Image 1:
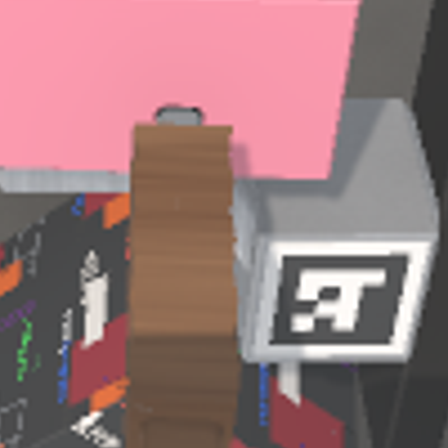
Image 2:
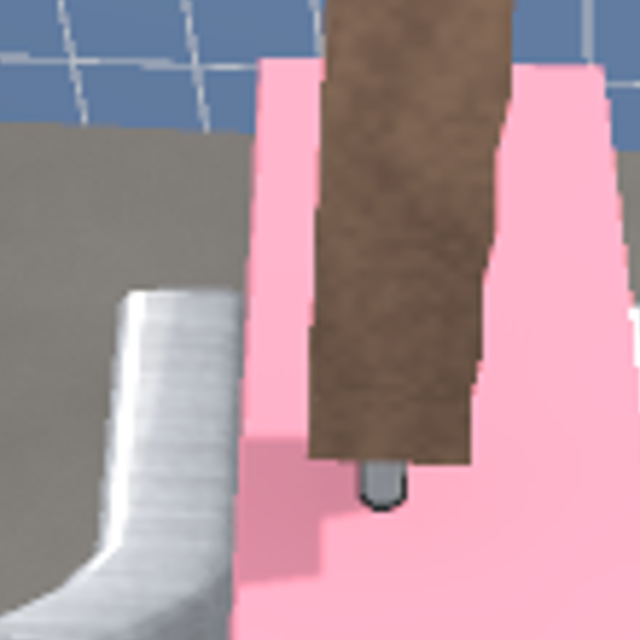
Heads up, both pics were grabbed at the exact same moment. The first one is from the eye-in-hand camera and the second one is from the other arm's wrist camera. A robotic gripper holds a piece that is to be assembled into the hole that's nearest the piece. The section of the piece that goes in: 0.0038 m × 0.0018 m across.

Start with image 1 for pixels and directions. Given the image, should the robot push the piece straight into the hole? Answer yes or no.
Yes. It's lined up and straight, so guide it straight in.
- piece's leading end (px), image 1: [179, 118]
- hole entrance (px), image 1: [179, 116]
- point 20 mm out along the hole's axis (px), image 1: [180, 274]
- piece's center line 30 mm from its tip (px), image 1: [180, 366]
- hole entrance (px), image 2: [381, 476]
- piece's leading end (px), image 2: [381, 474]
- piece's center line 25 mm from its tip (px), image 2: [413, 48]
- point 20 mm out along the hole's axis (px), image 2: [406, 147]
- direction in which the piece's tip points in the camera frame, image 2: [0.02, 0.75, 0.67]
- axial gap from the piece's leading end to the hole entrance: 0.1 mm
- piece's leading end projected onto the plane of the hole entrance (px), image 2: [381, 476]
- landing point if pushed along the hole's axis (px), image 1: [179, 116]
